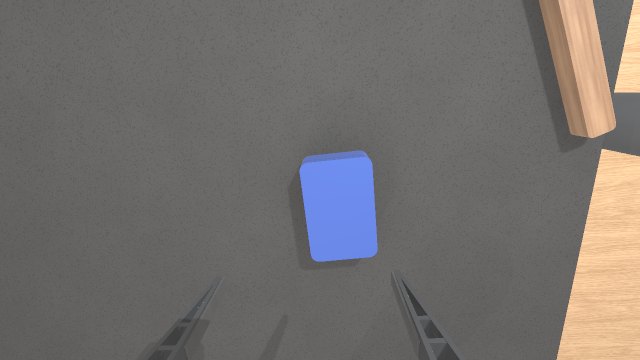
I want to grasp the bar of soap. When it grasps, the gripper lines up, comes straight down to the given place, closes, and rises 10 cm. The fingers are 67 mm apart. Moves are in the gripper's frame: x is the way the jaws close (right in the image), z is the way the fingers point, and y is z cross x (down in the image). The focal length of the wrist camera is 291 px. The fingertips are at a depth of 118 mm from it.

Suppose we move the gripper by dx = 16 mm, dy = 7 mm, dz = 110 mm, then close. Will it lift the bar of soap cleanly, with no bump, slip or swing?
Yes.

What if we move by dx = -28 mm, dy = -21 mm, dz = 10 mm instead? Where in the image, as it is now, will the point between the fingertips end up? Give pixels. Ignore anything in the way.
(239, 225)

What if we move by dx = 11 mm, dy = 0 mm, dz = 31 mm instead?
(333, 241)

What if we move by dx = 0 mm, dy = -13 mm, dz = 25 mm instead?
(308, 223)

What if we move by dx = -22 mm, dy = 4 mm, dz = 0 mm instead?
(256, 289)
